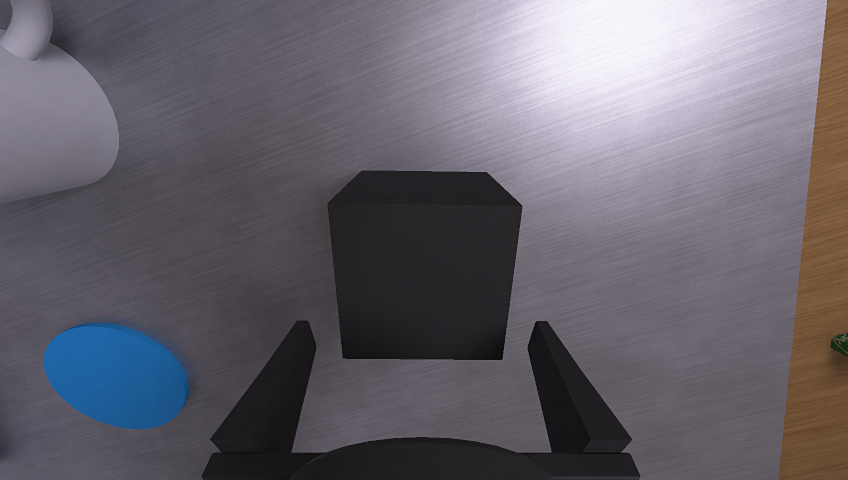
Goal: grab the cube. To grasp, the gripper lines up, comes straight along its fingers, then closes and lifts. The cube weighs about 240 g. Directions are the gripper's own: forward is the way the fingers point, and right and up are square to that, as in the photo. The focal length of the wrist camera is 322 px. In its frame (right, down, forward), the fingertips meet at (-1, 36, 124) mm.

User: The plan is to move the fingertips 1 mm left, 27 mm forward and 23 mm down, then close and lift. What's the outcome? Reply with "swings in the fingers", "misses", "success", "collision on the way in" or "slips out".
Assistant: success
